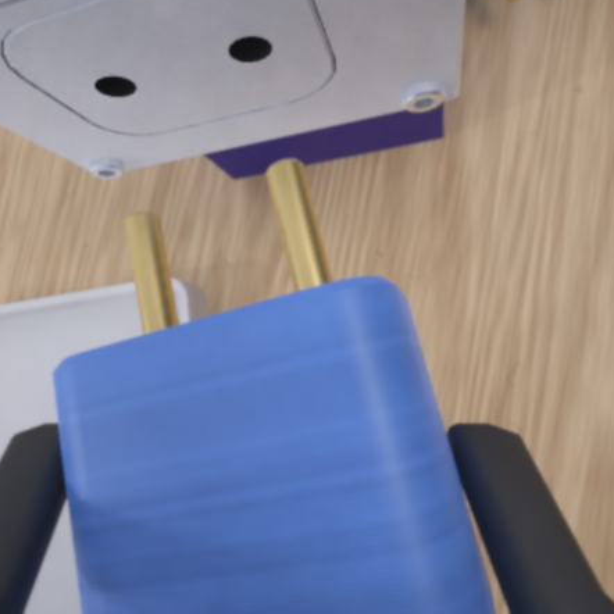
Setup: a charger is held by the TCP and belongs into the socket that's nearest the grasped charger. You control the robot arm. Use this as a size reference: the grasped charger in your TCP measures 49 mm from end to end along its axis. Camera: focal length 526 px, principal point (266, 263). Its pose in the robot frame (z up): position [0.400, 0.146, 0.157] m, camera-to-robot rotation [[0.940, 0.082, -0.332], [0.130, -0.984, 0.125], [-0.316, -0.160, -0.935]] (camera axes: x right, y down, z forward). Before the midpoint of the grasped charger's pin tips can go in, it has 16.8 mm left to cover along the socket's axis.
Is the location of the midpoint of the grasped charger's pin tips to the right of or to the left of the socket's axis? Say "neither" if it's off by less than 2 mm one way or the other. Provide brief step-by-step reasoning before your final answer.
Tip at (209, 192), socket at (180, 69)
Gap along the axis ≈ 16.8 mm
Pushed straight in, it lands at (201, 64)
Its miss has a component of 21.7 px to the right
Scale that way ≈ 7.99 px/mm
Offset = 21.7 / 7.99 = 2.7 mm
So: right

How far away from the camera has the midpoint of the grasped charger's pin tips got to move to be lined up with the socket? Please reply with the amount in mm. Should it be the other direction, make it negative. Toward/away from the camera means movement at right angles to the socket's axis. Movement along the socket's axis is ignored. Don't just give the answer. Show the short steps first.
Tip at (209, 192), socket at (180, 69)
Gap along the axis ≈ 16.8 mm
Pushed straight in, it lands at (201, 64)
Its miss has a component of 4.5 px nearer to the camera
Scale that way ≈ 4.51 px/mm
Offset = 4.5 / 4.51 = 1.0 mm
So: 1.0

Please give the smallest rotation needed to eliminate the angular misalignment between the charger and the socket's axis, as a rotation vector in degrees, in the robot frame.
[0, 0, -8]

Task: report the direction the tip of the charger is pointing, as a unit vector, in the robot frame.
[-0.36, 0.93, 0.00]

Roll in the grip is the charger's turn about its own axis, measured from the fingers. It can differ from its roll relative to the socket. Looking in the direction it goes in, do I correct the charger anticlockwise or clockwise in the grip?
clockwise

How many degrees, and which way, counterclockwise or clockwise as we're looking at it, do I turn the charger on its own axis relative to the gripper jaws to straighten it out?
19 degrees clockwise

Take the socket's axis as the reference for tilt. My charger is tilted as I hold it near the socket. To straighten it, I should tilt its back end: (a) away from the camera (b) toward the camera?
a

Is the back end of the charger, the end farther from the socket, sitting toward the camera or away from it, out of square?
Toward the camera

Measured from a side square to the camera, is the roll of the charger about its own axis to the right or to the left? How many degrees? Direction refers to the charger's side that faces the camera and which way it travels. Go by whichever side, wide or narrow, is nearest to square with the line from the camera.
21° left

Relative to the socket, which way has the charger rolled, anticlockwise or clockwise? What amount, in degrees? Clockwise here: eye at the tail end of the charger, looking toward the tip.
0°

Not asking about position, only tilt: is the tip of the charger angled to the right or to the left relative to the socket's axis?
left

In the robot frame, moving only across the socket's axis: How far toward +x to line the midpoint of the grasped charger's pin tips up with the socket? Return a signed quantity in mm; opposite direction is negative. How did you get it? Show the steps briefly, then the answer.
Move to the right ≈ -2.7 mm, along [0.89, 0.20, -0.42]
Move further from the camera ≈ 1.0 mm, along [-0.41, -0.09, -0.91]
x: -2.7 × 0.89 + 1.0 × -0.41 = -2.8 mm
So: -2.8
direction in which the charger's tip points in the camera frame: [-0.22, -0.95, 0.23]
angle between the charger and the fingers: 48°
